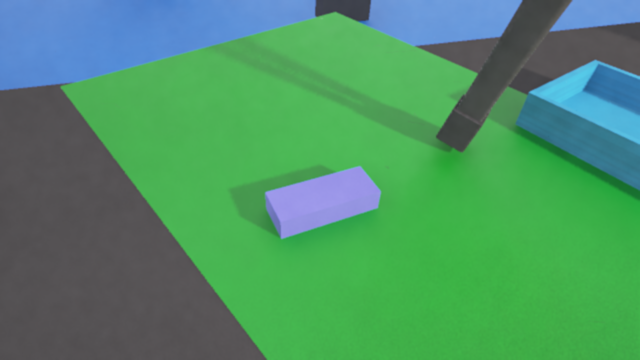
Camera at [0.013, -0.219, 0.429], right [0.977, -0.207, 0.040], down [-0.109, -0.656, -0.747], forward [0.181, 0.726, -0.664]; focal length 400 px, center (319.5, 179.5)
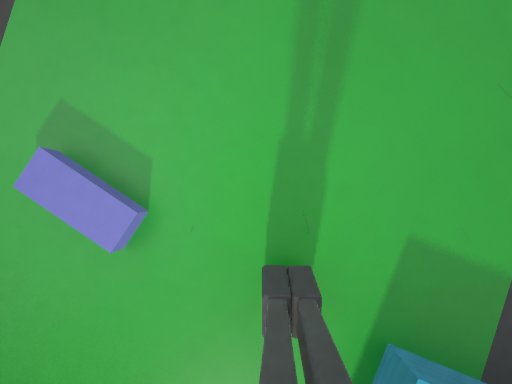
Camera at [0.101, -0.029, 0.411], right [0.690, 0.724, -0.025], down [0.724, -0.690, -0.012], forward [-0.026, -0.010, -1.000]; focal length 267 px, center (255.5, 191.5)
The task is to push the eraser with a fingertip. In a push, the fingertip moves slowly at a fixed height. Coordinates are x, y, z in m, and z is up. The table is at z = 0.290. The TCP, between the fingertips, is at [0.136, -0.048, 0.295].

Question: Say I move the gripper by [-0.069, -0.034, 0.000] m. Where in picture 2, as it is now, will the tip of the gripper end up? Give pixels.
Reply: [121, 220]

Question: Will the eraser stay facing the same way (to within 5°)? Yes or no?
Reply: Yes

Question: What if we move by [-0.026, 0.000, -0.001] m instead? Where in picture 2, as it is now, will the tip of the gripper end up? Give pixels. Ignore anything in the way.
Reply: [245, 239]
